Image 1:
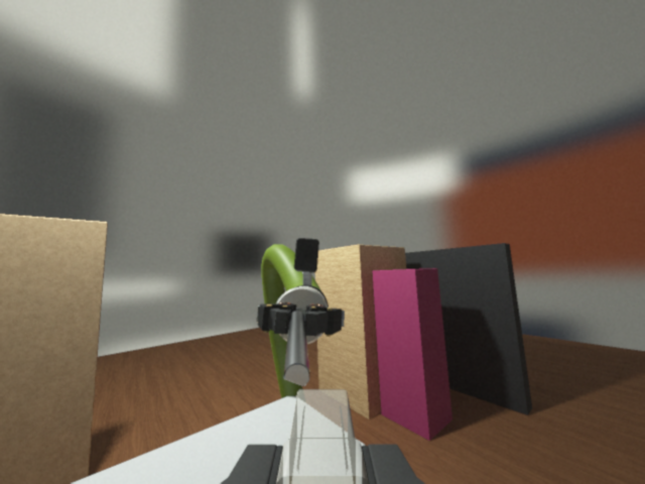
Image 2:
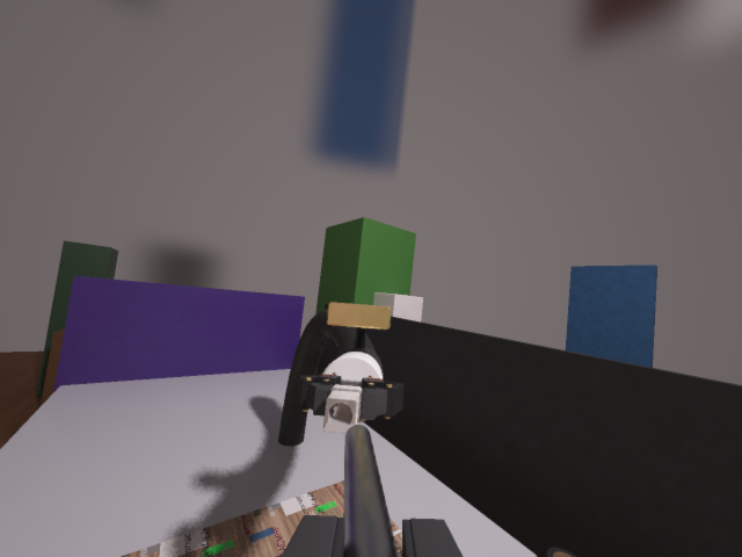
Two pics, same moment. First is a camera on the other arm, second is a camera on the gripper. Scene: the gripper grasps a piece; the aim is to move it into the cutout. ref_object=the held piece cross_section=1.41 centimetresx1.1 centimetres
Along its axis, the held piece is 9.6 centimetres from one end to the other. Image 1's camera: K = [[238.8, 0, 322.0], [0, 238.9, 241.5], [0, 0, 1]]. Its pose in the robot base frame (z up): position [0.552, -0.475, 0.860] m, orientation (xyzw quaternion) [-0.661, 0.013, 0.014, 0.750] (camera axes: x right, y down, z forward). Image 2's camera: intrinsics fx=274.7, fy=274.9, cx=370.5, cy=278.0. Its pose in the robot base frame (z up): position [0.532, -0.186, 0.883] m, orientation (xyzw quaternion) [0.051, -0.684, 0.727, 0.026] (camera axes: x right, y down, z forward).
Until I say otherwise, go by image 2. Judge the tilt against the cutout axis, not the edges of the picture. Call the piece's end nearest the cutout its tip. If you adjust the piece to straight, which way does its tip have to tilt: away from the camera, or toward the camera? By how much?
Toward the camera, 2 degrees
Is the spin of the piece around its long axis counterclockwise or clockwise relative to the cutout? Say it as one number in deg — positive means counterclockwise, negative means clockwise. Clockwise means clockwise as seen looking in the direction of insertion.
23
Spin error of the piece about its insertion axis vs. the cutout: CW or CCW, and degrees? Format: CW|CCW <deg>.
CCW 23
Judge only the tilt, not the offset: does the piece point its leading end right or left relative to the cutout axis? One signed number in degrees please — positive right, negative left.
-6
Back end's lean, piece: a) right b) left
a
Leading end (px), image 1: [297, 376]
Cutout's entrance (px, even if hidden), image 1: [322, 414]
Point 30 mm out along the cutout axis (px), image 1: [322, 373]
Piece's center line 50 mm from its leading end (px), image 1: [297, 338]
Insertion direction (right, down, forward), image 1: [0.00, 0.00, -1.00]
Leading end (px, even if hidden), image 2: [357, 438]
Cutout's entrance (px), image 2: [340, 416]
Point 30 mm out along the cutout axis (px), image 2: [333, 432]
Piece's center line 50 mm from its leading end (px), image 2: [363, 490]
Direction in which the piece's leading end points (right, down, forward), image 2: [-0.09, 0.19, 0.98]
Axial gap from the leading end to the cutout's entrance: 30.0 mm
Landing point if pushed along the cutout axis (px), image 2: [360, 420]
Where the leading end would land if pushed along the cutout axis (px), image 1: [289, 417]
